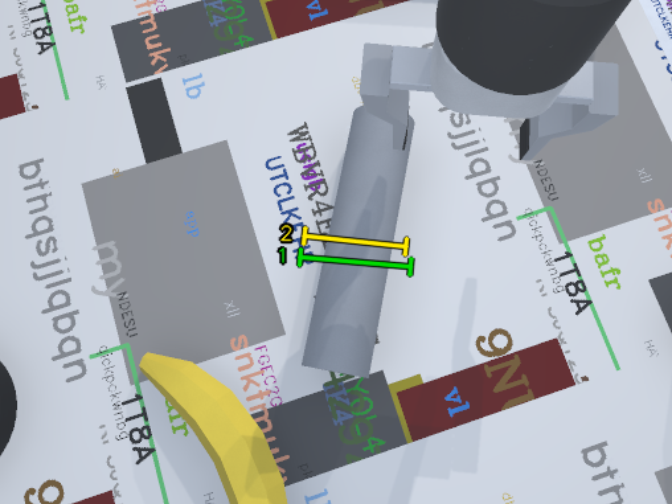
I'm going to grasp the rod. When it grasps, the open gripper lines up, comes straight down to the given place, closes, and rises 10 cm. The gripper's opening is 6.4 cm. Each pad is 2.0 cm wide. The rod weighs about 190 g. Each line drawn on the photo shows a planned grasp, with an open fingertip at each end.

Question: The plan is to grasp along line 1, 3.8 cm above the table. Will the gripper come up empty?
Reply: Yes.
